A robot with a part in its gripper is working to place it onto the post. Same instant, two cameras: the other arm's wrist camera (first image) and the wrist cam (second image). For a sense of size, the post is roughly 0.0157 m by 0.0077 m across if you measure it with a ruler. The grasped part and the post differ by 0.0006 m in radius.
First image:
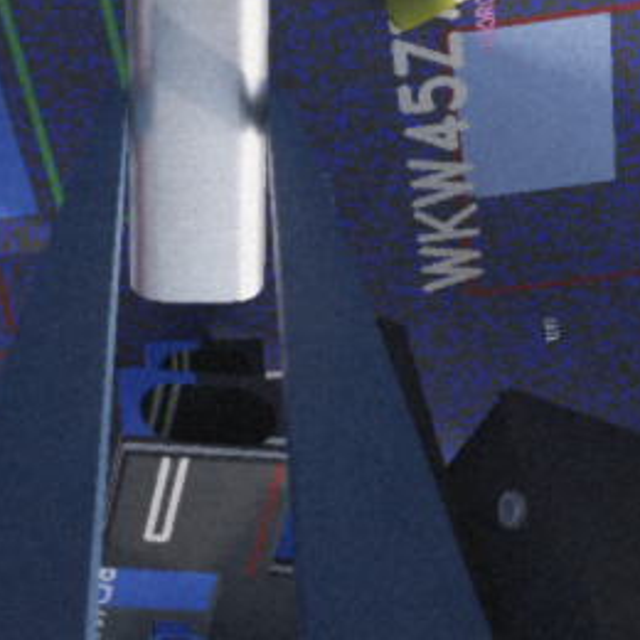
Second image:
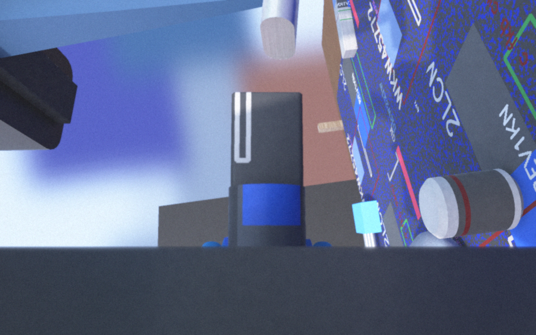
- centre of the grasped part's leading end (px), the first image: (208, 413)
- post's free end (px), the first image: (196, 279)
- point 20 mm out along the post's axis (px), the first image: (196, 418)
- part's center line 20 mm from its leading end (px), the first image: (178, 532)
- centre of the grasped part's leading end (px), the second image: (267, 108)
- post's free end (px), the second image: (278, 39)
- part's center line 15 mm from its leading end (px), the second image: (267, 177)
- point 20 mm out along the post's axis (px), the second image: (270, 117)
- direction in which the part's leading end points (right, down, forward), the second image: [0.00, -0.99, 0.15]
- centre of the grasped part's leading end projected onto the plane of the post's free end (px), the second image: (274, 36)
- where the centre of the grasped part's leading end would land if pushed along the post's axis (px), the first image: (208, 284)
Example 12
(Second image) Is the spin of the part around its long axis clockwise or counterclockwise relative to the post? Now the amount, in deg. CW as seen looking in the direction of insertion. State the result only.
6° clockwise
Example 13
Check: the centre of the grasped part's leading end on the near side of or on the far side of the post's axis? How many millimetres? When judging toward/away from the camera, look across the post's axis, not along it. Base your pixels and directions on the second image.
1.3 mm to the near side
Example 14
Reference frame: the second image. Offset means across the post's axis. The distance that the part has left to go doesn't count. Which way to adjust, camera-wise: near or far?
Far.
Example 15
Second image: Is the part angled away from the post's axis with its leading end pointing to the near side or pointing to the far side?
near side
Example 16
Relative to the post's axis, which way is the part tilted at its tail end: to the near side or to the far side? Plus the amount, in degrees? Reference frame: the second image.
10° to the far side
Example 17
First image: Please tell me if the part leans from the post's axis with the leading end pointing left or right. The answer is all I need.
right
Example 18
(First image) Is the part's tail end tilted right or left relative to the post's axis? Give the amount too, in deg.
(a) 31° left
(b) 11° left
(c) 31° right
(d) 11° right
b
